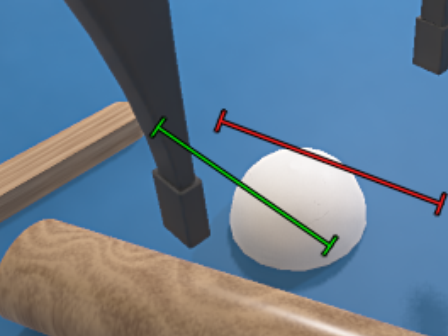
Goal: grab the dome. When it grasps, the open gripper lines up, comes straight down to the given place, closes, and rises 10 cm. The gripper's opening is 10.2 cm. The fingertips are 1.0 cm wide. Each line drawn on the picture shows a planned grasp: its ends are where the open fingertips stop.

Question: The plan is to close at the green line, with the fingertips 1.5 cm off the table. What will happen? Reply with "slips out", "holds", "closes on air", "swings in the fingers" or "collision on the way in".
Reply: slips out
